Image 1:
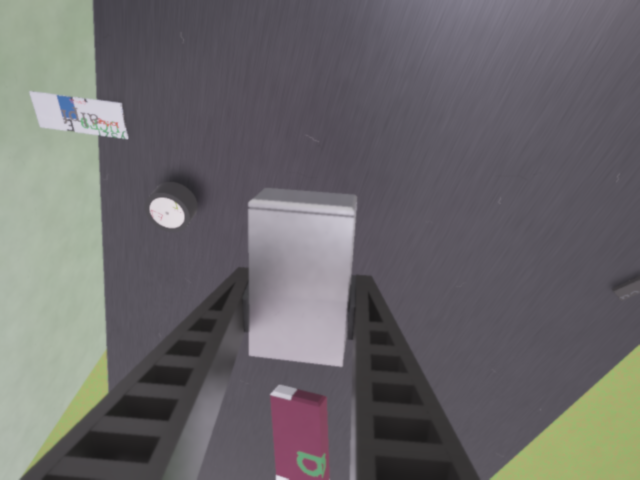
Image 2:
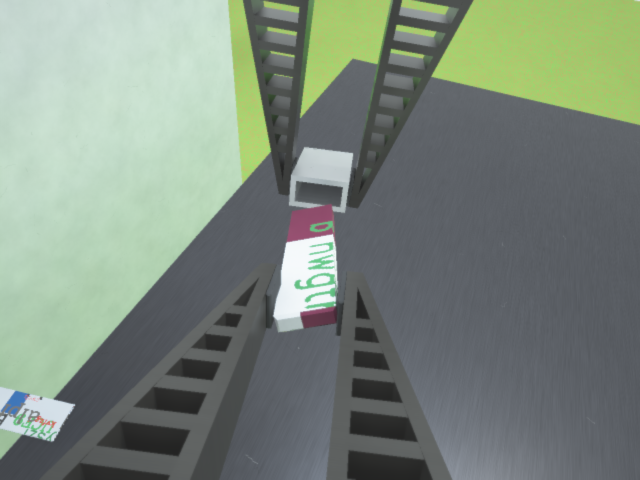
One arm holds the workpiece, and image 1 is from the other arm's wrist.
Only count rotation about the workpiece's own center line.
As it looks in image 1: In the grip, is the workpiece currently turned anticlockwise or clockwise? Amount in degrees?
clockwise, 14 degrees
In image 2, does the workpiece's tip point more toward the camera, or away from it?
away
